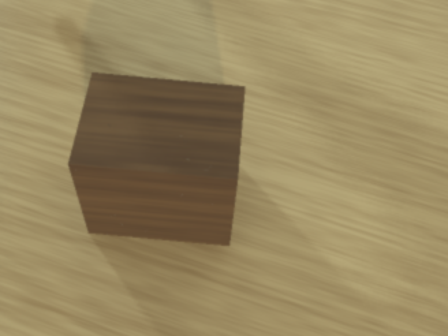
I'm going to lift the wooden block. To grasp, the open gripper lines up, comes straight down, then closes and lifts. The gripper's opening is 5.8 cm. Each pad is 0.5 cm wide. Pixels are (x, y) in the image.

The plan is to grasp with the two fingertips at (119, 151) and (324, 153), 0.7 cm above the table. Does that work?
No.
